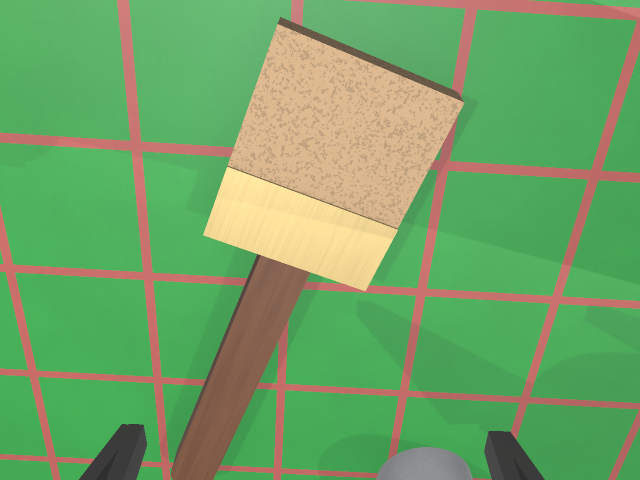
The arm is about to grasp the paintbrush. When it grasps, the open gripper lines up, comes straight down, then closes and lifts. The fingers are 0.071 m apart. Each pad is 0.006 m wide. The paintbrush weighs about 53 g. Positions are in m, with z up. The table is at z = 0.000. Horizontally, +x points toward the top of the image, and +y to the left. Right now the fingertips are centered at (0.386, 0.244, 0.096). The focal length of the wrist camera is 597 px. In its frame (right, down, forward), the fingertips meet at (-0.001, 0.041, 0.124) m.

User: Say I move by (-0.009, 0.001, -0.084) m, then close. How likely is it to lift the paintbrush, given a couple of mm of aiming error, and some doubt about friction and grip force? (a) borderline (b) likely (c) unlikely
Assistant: a

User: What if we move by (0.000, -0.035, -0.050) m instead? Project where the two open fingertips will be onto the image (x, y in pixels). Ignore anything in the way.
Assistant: (315, 299) and (568, 303)

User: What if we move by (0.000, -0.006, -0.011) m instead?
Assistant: (185, 396) and (501, 402)

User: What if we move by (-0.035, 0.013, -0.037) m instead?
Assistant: (152, 423) and (396, 427)

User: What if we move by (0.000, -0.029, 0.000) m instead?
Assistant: (283, 435) and (624, 442)

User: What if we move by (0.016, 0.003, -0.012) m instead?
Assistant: (136, 338) and (470, 344)
